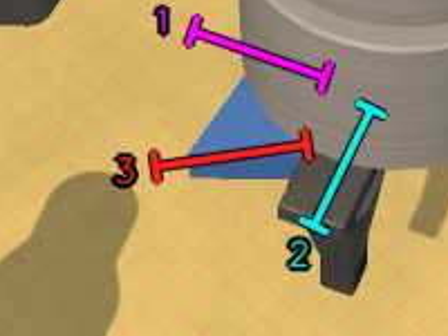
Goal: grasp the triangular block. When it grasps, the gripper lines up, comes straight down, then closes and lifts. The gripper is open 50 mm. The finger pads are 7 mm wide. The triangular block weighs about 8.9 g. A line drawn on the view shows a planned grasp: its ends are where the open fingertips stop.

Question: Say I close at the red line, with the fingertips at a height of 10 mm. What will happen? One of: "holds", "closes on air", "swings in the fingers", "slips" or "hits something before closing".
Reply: holds
